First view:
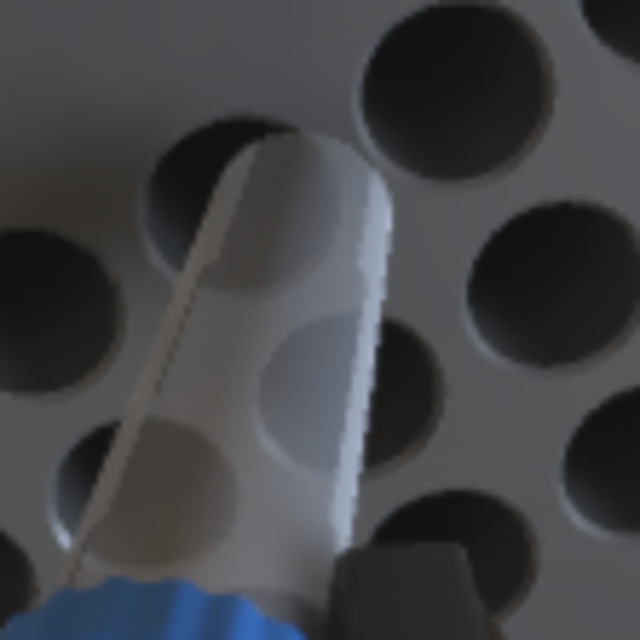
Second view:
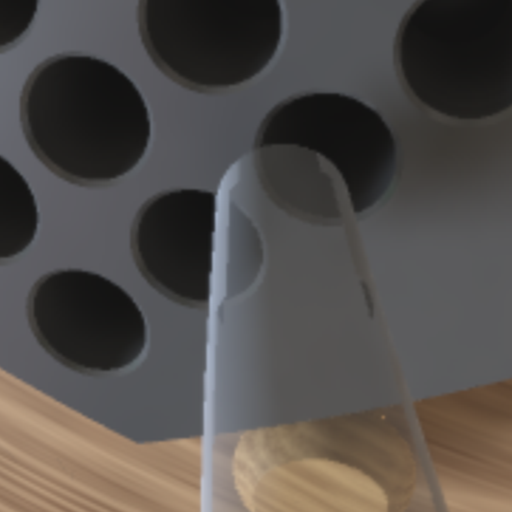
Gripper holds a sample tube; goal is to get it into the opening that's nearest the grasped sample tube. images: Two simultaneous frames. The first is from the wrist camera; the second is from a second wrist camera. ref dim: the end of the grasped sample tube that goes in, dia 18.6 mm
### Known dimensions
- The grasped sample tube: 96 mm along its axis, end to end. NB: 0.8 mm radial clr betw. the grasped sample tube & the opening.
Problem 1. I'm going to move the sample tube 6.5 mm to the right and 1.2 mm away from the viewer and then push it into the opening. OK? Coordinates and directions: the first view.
No. That move goes the wrong way. Swing the sample tube's back end 10 degrees to the right, pivoting on its leading end. Move the sample tube 6.5 mm to the left and 1.2 mm away from the viewer. Then guide it straight in.

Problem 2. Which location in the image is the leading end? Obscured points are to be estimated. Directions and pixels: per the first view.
[302, 213]

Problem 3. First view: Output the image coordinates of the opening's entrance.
[238, 210]

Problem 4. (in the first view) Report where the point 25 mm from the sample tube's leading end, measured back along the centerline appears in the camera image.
[277, 310]

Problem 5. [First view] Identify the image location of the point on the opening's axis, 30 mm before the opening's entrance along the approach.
[256, 321]

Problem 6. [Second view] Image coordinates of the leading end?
[283, 203]

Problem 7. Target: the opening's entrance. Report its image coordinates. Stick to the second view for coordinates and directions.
[327, 159]

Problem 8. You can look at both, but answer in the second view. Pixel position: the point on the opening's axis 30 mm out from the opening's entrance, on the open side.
[305, 258]

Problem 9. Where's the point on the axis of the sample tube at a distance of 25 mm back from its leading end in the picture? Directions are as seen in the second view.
[292, 287]

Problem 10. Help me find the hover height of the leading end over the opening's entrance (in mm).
8.0

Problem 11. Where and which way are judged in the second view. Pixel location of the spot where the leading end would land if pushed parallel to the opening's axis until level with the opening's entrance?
[290, 180]

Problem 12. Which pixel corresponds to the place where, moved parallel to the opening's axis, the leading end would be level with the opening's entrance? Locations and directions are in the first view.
[295, 187]

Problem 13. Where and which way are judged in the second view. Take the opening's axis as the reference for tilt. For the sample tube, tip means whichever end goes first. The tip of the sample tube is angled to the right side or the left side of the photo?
It is angled to the left side.

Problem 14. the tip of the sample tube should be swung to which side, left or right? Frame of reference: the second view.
right
